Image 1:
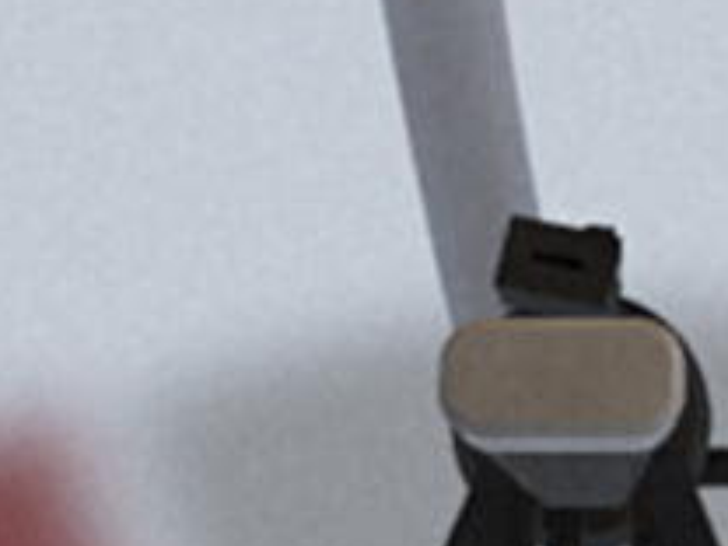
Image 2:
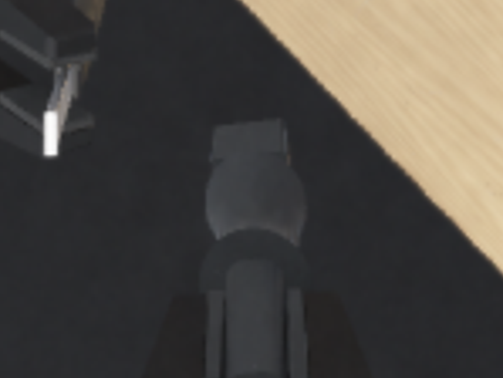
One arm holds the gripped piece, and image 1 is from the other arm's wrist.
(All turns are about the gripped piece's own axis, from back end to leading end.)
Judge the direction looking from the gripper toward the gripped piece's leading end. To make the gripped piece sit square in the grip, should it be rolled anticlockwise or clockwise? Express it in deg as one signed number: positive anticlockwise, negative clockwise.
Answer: -6
